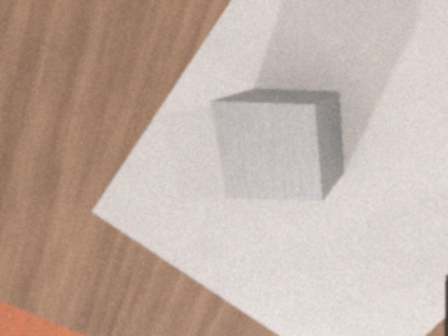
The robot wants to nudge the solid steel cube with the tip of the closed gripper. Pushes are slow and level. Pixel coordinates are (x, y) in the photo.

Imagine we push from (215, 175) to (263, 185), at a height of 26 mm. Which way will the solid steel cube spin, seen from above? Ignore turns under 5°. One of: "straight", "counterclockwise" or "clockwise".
counterclockwise
